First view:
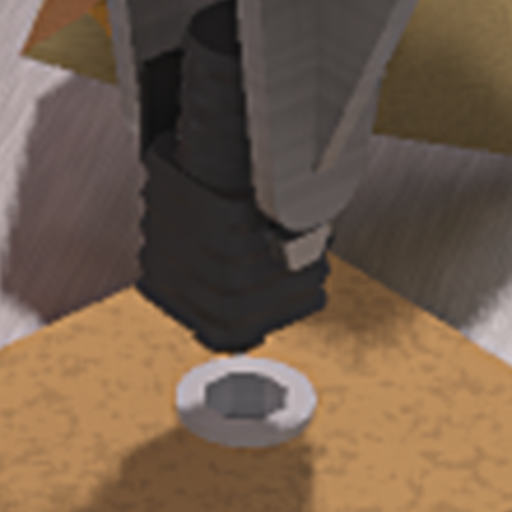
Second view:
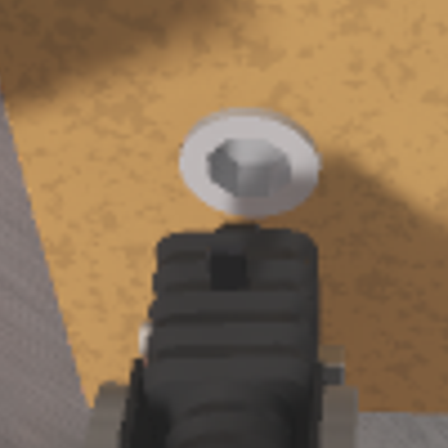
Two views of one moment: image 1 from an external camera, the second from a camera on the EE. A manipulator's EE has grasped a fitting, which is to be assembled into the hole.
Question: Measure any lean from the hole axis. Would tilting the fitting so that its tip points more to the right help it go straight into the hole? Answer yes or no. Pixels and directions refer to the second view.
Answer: yes
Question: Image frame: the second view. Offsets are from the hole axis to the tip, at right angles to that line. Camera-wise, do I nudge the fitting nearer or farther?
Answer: nearer
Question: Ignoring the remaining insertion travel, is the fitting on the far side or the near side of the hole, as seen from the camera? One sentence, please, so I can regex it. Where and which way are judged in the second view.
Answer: It is on the far side.
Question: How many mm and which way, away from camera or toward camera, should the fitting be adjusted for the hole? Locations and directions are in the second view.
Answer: 3.2 mm toward the camera.
